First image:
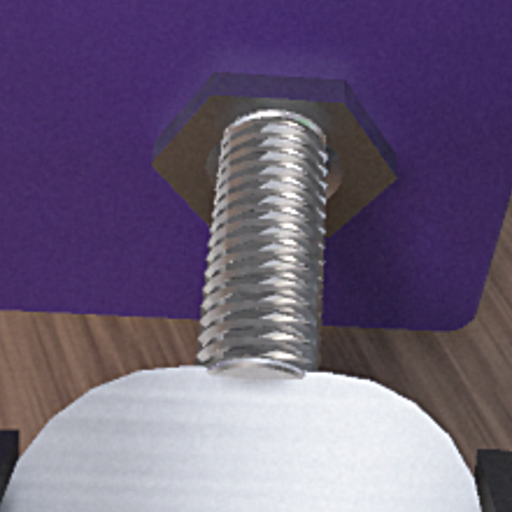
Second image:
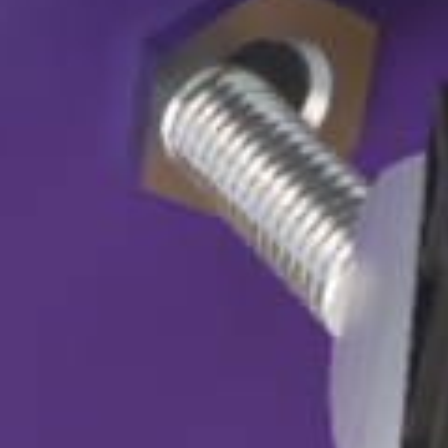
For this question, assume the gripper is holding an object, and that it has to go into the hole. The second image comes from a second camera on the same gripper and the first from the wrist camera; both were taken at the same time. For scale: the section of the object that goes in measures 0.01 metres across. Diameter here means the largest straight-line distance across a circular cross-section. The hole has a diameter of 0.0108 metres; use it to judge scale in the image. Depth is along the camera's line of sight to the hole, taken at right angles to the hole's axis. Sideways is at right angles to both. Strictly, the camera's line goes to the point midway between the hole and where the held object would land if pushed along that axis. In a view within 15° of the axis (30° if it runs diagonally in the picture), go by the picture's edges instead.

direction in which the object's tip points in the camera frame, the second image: [-0.54, -0.51, 0.67]
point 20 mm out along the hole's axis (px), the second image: (390, 235)
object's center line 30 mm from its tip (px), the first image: (251, 449)
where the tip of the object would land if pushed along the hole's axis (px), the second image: (213, 114)
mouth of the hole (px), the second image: (261, 105)
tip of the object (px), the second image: (214, 115)
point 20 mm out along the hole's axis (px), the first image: (260, 358)
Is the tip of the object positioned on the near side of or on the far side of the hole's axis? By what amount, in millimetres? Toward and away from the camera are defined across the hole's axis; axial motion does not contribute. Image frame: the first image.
near side, 4.4 mm
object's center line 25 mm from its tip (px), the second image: (376, 284)
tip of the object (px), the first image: (274, 142)
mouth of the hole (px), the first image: (274, 171)
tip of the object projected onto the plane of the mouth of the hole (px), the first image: (275, 141)
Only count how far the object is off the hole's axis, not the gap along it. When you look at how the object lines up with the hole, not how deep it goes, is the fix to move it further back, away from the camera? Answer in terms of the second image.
Yes
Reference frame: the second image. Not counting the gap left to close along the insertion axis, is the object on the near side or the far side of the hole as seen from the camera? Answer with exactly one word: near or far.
near
